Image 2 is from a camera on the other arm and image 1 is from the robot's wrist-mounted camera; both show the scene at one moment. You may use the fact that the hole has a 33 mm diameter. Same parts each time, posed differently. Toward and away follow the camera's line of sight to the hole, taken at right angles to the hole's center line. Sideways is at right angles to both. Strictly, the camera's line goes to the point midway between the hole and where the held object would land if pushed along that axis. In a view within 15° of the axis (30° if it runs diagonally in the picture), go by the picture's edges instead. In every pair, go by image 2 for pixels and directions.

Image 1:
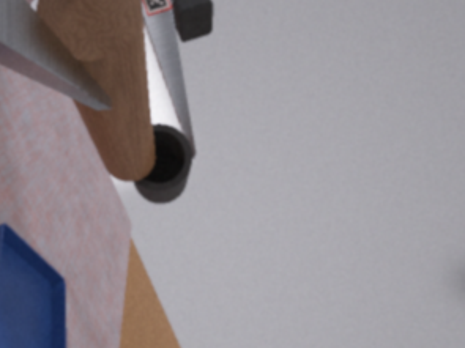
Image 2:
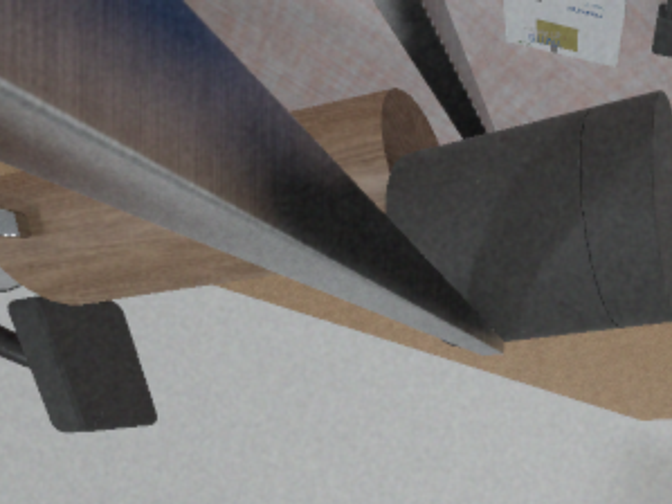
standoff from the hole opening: 3 mm

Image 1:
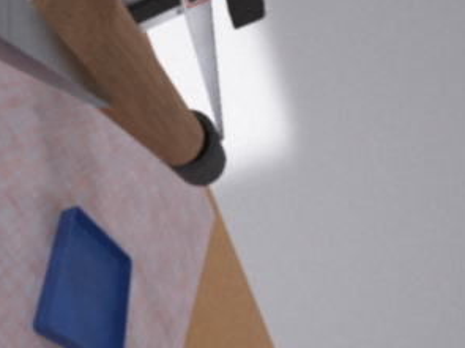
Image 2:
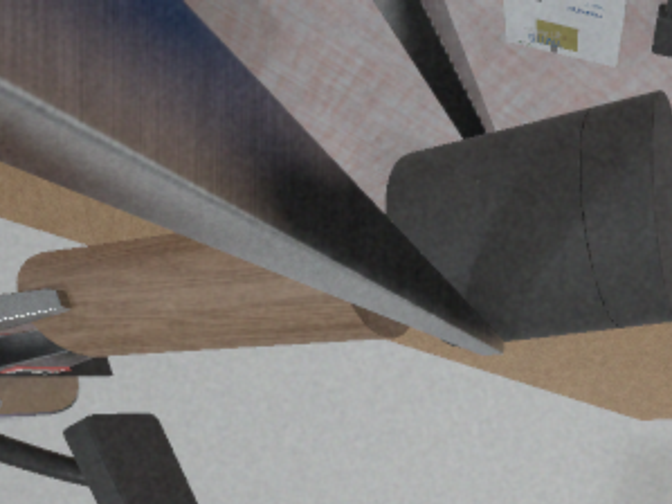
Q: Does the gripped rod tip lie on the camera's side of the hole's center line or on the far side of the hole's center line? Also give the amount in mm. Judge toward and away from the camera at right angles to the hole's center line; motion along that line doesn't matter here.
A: 7 mm to the far side
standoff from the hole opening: 25 mm
